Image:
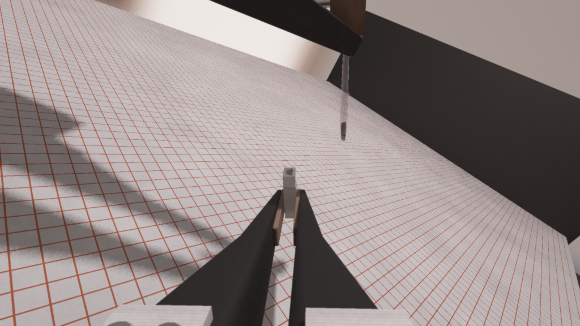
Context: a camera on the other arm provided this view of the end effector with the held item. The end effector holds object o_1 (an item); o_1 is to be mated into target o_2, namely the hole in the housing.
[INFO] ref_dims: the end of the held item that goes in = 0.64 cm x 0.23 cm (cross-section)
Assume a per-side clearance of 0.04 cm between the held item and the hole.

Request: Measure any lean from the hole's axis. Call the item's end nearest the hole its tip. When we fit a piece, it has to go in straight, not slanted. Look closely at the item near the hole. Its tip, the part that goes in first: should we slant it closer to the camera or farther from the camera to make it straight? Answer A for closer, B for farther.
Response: A
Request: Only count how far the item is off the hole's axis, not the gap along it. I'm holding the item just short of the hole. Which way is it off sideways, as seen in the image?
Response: Right.
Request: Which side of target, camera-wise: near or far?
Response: Far.
